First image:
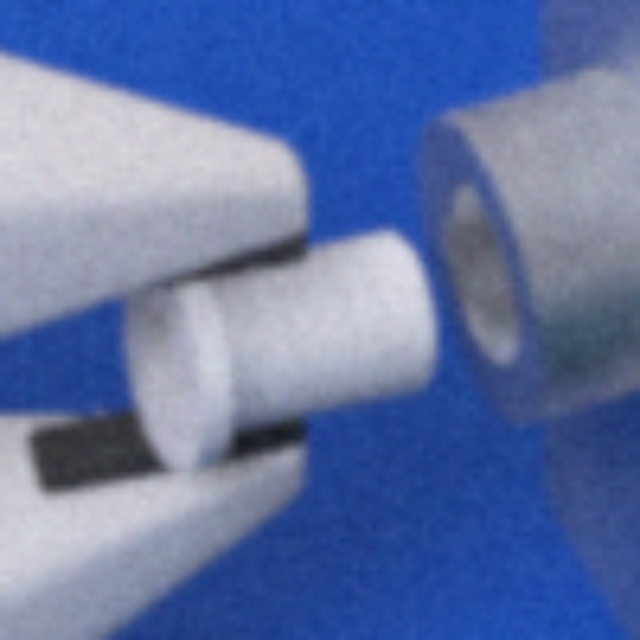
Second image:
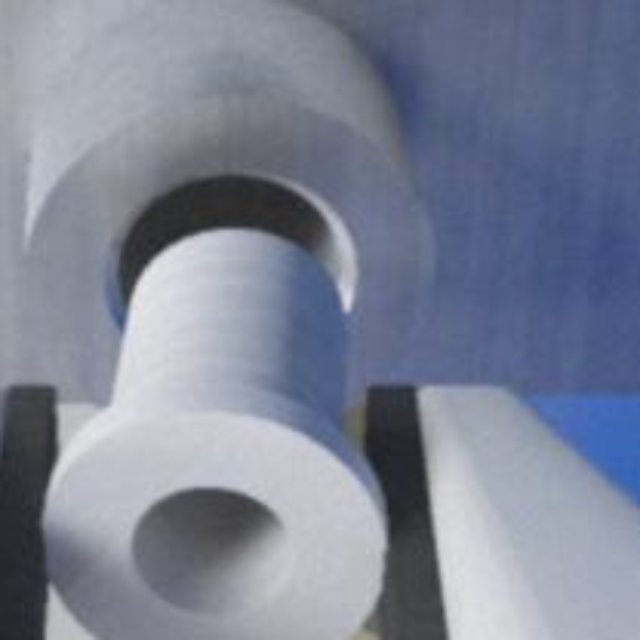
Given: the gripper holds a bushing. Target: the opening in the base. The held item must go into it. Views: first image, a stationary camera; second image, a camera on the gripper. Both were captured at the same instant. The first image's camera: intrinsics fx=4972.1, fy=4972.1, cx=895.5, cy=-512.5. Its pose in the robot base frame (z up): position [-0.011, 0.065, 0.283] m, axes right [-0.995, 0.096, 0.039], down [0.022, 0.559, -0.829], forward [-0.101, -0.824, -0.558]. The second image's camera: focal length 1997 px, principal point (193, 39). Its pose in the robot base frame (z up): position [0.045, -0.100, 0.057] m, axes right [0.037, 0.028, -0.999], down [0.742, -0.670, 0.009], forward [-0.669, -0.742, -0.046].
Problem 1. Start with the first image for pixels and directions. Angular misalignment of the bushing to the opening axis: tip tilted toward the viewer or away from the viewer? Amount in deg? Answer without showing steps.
Away, 5.4 degrees
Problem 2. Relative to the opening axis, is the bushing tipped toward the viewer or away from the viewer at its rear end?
Toward
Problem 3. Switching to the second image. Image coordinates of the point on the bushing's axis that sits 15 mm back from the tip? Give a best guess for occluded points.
(216, 520)
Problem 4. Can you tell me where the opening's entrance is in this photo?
(230, 278)
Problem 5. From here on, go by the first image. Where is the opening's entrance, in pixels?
(478, 271)
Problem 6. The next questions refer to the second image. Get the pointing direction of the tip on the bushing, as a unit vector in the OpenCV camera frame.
[0.08, -0.44, 0.90]
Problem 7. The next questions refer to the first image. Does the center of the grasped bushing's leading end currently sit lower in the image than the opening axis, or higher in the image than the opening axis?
Lower
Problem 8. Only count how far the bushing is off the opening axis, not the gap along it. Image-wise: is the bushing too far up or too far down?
Too far down
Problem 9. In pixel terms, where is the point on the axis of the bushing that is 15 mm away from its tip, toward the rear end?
(191, 356)
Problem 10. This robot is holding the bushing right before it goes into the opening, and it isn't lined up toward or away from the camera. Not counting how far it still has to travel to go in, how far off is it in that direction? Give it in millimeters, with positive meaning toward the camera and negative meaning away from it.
+1.0 mm
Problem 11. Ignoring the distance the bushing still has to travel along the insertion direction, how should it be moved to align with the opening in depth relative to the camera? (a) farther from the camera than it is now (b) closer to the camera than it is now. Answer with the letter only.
a
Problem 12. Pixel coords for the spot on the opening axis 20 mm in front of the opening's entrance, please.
(199, 358)
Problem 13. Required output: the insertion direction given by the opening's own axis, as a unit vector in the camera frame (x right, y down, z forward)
[0.89, -0.23, 0.40]
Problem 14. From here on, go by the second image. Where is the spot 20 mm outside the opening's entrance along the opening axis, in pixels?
(258, 531)
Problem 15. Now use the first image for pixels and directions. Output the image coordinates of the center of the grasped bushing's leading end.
(402, 311)
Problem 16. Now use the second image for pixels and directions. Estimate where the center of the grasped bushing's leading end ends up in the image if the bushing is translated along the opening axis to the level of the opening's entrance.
(231, 254)
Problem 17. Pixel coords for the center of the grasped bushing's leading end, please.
(238, 322)
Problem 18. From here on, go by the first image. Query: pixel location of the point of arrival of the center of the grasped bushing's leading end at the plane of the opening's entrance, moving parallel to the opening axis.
(487, 285)
